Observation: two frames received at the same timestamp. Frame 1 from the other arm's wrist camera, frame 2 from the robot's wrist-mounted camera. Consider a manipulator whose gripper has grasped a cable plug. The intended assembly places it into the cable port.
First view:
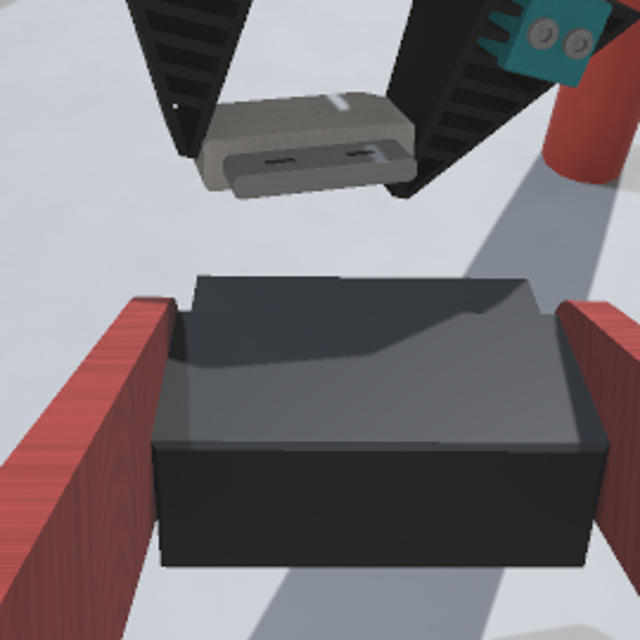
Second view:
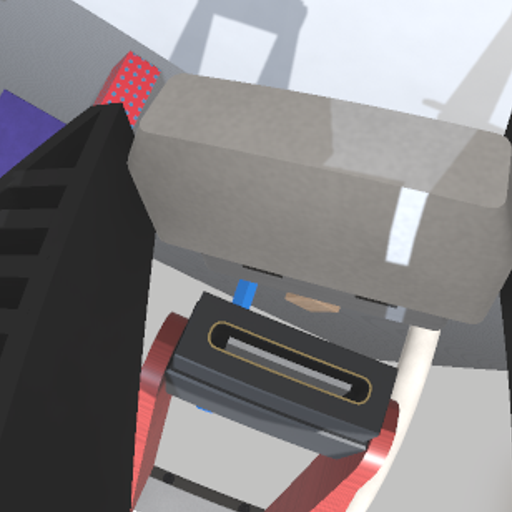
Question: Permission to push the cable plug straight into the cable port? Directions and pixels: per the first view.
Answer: No. Tilt the cable plug's back end 16° right, pivoting on its leading end. Move the cable plug 4 mm right and 2 mm to the far side. Then push it straight in.
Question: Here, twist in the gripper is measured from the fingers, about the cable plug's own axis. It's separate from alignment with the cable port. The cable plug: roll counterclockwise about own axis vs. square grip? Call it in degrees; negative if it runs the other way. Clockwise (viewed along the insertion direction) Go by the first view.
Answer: -18
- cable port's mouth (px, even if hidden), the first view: (360, 322)
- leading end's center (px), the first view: (327, 179)
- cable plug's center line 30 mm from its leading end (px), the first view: (285, 119)
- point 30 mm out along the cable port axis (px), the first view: (351, 223)
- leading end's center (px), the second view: (323, 286)
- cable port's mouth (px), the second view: (290, 363)
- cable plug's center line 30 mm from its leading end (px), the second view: (320, 133)
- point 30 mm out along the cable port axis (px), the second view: (328, 317)
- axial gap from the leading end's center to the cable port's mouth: 43 mm
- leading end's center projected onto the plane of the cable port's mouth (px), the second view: (270, 364)
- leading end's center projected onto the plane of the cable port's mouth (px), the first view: (334, 311)
